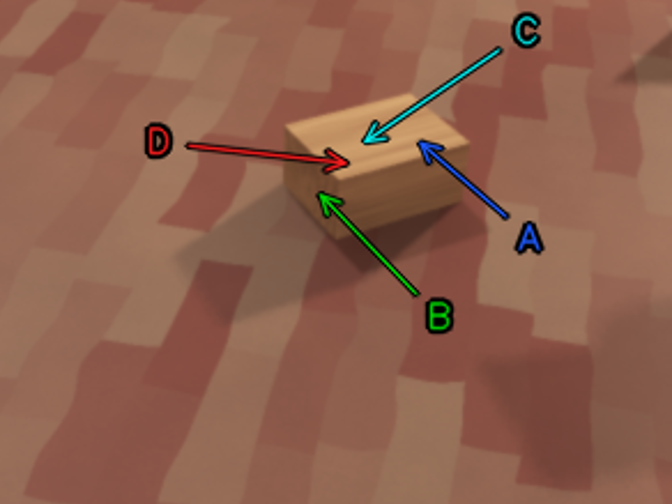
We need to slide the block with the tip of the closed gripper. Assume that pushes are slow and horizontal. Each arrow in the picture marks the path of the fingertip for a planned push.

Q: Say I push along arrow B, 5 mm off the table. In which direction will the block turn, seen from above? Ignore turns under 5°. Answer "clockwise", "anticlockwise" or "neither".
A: clockwise
